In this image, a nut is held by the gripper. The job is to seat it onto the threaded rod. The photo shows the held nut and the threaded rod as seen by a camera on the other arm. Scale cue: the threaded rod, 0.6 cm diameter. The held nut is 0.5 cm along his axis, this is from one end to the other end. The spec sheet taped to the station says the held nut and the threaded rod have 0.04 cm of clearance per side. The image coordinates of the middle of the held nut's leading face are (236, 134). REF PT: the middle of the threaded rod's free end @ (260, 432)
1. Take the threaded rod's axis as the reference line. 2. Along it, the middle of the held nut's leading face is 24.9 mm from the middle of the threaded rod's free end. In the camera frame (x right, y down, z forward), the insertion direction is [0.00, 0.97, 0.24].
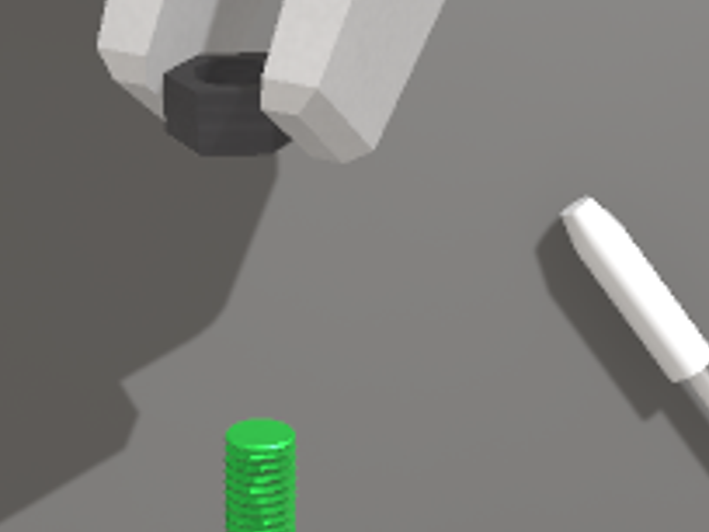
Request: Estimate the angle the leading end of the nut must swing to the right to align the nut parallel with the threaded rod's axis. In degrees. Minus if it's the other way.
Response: -1

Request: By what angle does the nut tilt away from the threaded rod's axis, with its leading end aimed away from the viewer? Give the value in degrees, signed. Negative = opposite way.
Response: 8
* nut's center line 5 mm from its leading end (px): (235, 72)
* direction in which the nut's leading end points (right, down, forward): [0.01, 0.93, 0.38]
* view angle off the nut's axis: 70 deg
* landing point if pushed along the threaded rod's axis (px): (238, 434)
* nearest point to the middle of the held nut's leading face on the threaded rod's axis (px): (260, 133)
